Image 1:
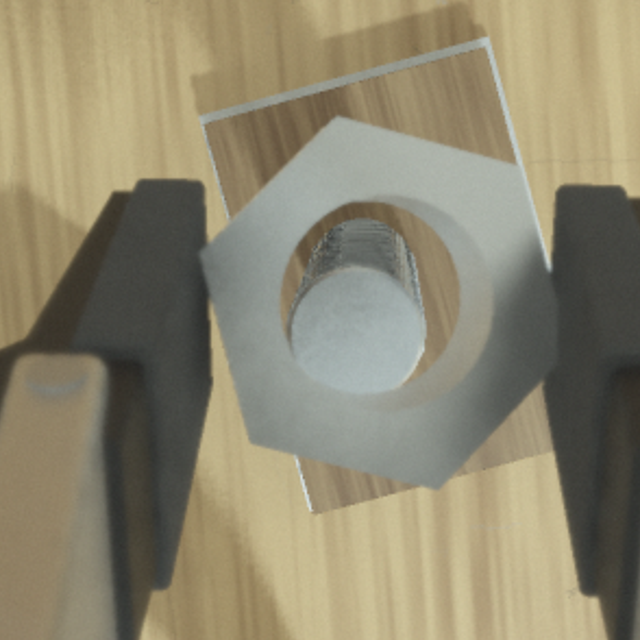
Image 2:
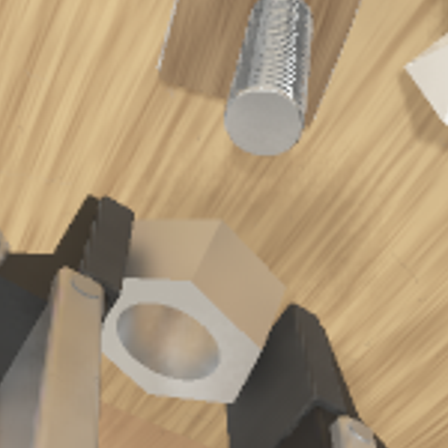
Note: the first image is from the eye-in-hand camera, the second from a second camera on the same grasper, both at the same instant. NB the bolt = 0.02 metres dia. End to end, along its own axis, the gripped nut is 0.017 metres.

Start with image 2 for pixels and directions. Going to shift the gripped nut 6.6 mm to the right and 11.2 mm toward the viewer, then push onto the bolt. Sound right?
No. Tilt the gripped nut's back end 10° to the right and 4° toward the viewer, pivoting on its leading end. Then make that move, and guide it straight on.
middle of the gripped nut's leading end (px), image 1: [365, 296]
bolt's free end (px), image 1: [355, 335]
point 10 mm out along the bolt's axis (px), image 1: [354, 349]
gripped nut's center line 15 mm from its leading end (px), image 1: [384, 301]
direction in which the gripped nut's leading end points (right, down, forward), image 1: [-0.13, 0.06, 0.99]
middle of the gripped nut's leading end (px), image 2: [198, 282]
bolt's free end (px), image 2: [263, 123]
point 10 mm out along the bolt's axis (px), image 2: [259, 145]
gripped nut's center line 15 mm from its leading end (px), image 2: [171, 335]
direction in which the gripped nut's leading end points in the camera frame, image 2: [0.35, -0.63, 0.70]
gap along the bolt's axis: 46.5 mm
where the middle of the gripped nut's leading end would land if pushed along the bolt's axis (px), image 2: [228, 156]
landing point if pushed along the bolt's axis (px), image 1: [369, 243]
